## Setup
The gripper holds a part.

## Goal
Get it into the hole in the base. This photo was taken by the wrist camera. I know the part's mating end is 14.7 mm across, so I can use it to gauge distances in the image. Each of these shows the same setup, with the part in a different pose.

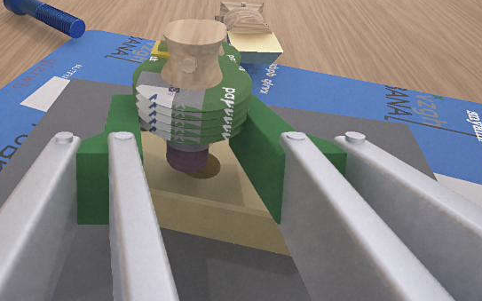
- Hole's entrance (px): [199, 164]

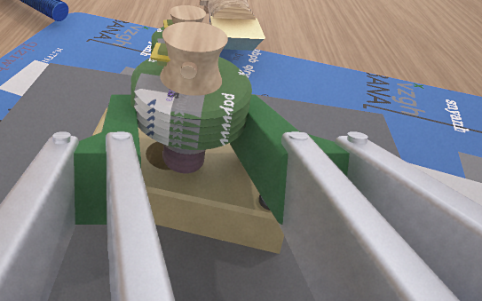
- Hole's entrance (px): [166, 154]

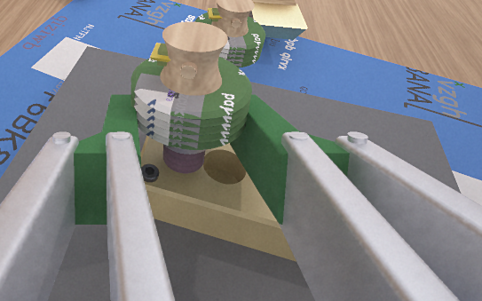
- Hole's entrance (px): [224, 166]

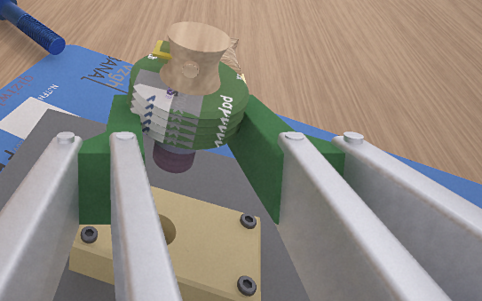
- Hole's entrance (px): [157, 229]

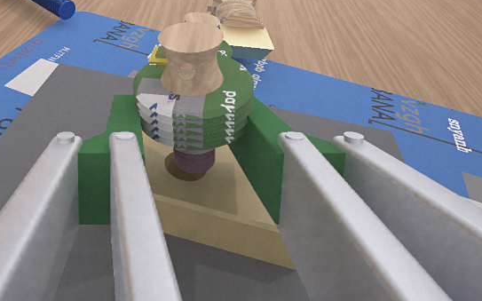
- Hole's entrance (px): [185, 165]

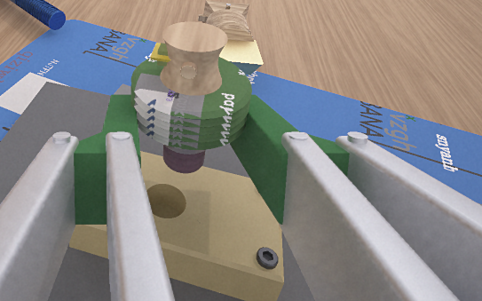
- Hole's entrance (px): [165, 200]

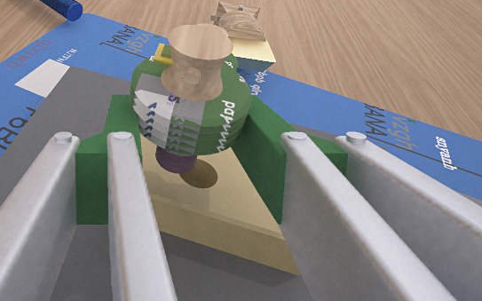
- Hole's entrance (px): [197, 172]

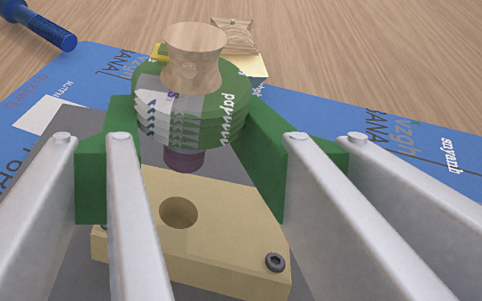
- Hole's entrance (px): [178, 212]
